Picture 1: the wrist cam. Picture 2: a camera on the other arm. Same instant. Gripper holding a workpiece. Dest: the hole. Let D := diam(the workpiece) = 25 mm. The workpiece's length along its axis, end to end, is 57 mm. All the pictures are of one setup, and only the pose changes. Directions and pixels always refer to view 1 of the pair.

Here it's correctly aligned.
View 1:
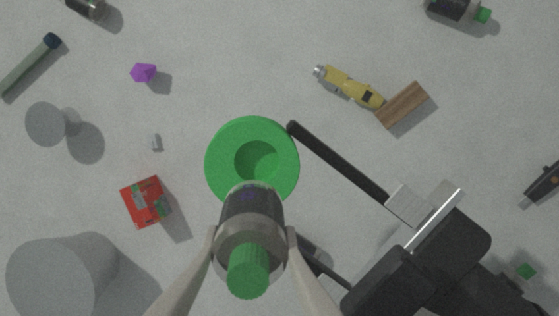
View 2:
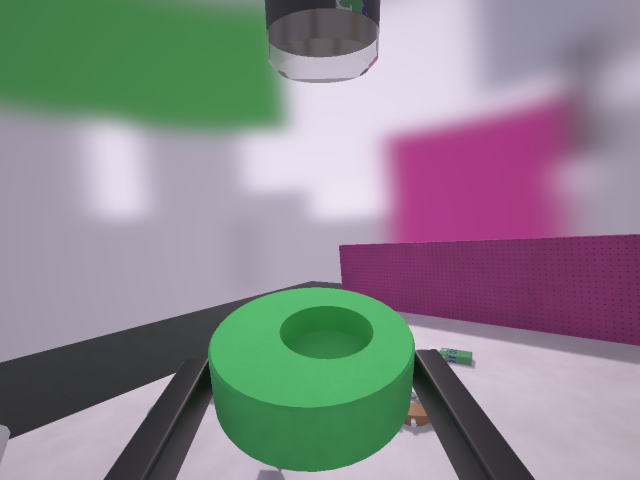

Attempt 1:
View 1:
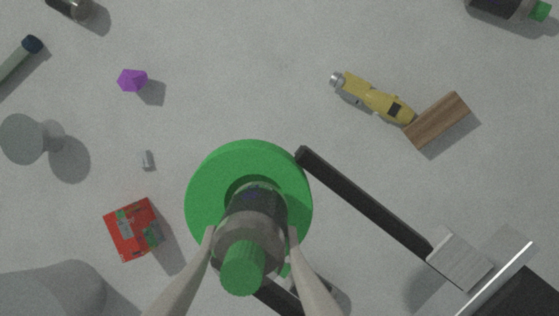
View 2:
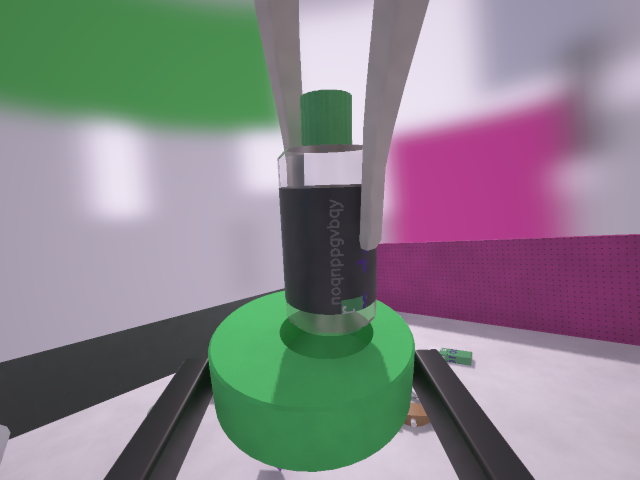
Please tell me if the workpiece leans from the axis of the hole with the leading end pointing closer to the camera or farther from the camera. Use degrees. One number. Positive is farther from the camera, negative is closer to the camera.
1

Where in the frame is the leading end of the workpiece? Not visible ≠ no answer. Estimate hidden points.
[259, 207]

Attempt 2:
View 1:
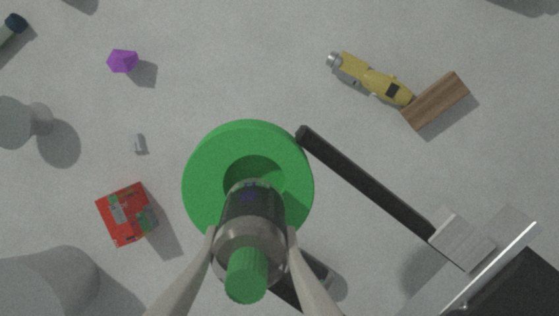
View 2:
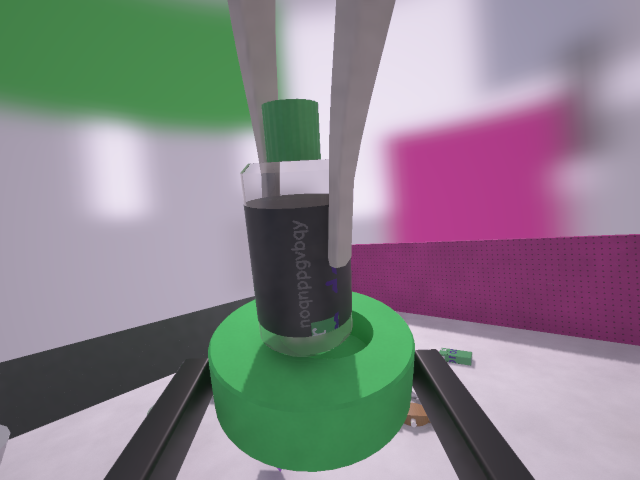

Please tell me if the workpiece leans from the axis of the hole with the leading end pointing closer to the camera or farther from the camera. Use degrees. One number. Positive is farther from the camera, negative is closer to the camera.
-2

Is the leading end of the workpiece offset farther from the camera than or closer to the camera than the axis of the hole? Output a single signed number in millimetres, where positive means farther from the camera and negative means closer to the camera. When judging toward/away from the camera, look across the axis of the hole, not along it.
7

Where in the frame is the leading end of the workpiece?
[255, 203]

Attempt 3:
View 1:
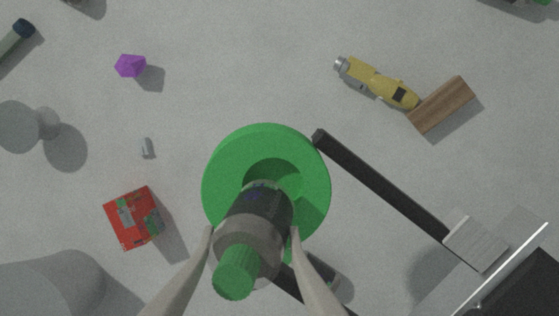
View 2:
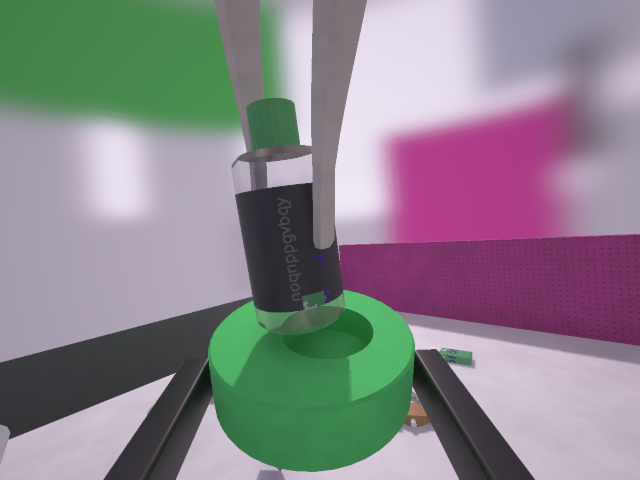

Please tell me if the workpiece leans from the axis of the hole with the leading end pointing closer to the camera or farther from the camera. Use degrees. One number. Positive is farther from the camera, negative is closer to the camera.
0

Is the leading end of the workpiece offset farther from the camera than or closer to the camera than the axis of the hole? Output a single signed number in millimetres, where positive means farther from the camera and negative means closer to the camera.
6

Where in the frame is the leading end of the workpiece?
[266, 205]
